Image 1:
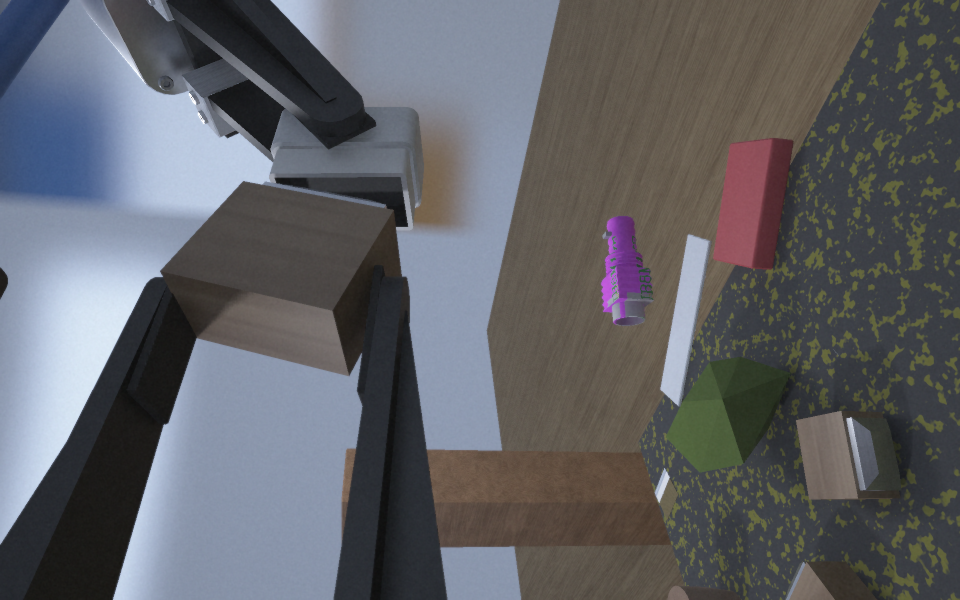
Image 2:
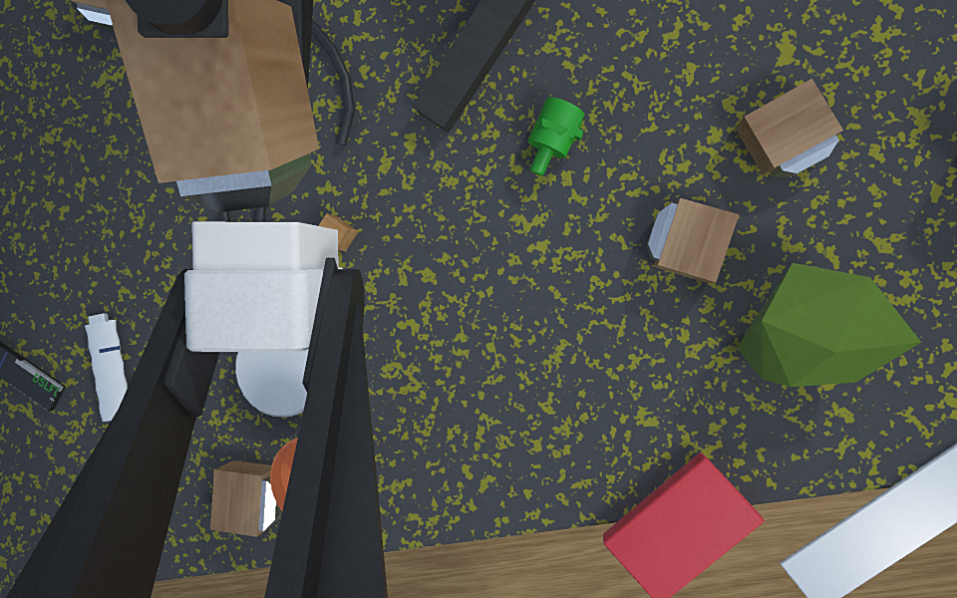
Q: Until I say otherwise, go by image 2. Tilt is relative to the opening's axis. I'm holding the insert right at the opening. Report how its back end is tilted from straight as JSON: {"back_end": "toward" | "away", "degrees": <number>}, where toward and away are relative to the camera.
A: {"back_end": "toward", "degrees": 13}

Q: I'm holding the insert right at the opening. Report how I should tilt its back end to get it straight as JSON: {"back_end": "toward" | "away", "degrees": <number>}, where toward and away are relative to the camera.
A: {"back_end": "away", "degrees": 13}

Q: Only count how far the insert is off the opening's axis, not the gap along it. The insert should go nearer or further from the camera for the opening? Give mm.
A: Nearer, 1.1 mm.

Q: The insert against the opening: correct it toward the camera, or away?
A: toward the camera

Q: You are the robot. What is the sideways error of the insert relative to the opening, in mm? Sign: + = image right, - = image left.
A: -2.9 mm

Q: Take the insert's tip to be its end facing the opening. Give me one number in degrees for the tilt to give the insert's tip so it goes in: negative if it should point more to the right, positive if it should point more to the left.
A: +11°
